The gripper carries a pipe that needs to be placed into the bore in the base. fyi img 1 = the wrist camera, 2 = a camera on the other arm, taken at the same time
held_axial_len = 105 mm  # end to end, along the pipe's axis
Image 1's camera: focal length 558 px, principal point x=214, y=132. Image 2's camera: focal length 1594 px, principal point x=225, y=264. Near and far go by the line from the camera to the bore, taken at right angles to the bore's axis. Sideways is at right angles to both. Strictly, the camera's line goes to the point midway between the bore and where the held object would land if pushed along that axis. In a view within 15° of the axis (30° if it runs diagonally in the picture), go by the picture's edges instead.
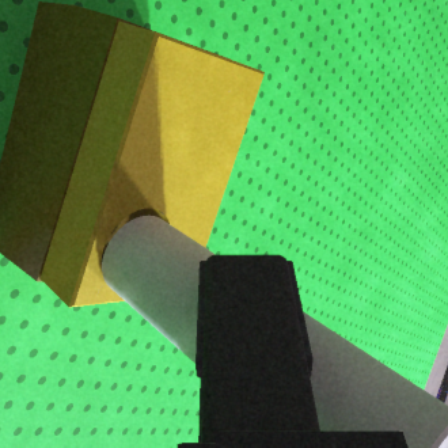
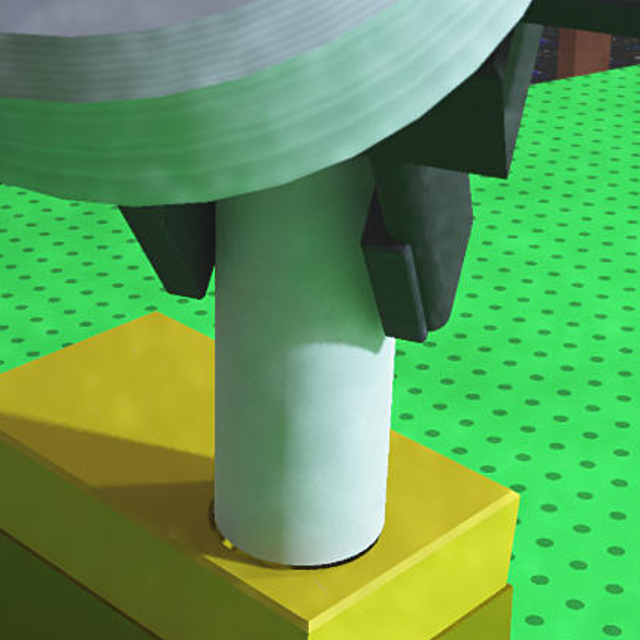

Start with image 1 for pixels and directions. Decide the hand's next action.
Tilt the pipe's rear end 3.2 deg further from the camera, pivoting on its tip. Shift the pipe 1.6 mm toward the top of the picture. Then slide it straight in.
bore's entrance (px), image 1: x=137, y=247
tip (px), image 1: x=138, y=254
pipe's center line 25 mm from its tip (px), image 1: x=185, y=290
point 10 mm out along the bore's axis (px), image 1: x=156, y=261
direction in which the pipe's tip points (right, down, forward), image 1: [-0.66, -0.27, 0.70]
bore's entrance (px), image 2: x=294, y=517
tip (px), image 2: x=299, y=513
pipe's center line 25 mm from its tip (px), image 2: x=303, y=379
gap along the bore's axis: 2.0 mm
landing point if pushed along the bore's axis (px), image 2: x=298, y=523
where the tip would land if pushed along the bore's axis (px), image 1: x=134, y=251
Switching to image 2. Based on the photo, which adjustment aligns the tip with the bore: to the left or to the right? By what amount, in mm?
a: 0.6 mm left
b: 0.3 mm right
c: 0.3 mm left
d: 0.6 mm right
a
